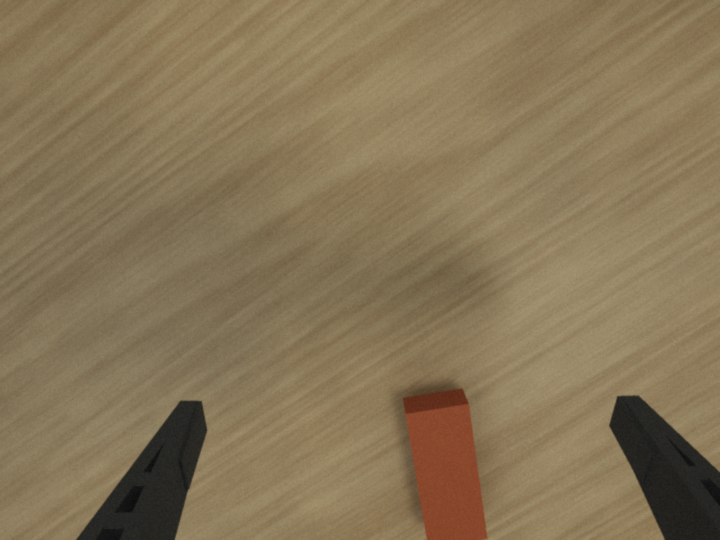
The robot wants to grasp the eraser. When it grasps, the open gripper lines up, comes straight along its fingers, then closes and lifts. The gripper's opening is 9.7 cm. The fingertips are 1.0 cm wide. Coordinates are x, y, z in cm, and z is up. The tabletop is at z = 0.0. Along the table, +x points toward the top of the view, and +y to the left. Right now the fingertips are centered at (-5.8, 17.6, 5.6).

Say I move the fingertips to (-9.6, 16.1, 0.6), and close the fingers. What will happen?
It's held firmly, and lifts cleanly.

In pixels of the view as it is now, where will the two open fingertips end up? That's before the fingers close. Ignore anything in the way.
(294, 446) and (580, 442)

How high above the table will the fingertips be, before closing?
0.6 cm

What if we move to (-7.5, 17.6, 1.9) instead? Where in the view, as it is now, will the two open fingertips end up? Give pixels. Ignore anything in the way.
(240, 405) and (553, 401)

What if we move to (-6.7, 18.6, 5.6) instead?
(162, 448) and (564, 443)
